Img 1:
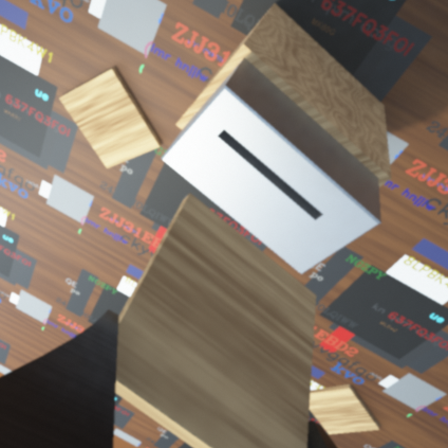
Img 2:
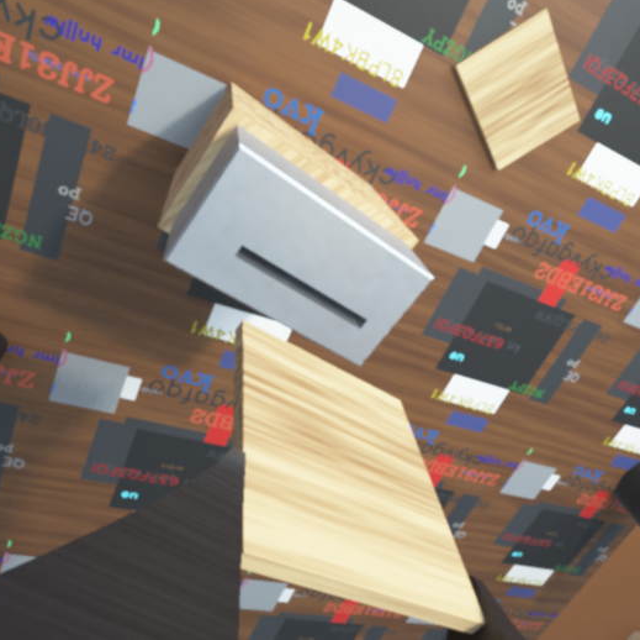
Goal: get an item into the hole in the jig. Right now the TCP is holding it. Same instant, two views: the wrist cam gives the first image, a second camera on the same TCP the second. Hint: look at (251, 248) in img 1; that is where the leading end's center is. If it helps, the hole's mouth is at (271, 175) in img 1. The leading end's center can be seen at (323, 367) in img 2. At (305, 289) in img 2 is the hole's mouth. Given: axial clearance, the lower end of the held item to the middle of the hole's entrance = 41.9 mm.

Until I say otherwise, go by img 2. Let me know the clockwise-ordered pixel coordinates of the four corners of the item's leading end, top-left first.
(243, 318), (399, 400), (391, 408), (234, 329)

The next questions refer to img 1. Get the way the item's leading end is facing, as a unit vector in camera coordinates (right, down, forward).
[0.25, -0.49, 0.83]

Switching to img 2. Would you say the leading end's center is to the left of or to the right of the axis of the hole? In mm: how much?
1.1 mm left

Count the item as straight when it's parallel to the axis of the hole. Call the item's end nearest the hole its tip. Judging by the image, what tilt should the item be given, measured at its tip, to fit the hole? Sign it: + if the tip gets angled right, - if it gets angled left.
-2°

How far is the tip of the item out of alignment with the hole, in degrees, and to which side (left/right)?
2 degrees, right

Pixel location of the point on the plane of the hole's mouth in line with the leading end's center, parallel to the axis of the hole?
(302, 292)

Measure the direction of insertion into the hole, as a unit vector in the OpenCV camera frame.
[-0.20, -0.46, 0.87]

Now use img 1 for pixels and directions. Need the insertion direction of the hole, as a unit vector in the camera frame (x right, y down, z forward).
[0.27, -0.53, 0.81]

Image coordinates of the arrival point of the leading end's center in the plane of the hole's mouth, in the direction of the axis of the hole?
(273, 174)

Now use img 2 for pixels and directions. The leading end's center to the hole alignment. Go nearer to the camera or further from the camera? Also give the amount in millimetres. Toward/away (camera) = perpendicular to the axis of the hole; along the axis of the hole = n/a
0.5 mm nearer

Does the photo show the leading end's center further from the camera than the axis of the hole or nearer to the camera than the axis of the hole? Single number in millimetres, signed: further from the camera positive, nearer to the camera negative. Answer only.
0.5

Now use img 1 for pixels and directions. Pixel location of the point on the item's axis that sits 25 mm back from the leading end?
(234, 311)

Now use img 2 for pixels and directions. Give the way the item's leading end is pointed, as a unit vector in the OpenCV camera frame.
[-0.17, -0.50, 0.85]

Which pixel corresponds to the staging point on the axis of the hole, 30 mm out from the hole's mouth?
(319, 339)

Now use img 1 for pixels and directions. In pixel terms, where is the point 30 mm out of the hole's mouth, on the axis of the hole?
(255, 225)

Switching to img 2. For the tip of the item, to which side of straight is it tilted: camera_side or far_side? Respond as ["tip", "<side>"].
["tip", "camera_side"]

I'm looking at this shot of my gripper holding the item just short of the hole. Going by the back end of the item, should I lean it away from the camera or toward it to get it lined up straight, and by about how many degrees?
Toward the camera, 2°

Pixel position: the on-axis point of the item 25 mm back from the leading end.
(339, 440)

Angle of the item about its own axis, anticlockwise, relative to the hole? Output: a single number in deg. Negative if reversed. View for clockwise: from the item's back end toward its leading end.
0

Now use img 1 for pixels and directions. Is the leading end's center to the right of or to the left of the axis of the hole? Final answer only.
right

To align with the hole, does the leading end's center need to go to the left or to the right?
left
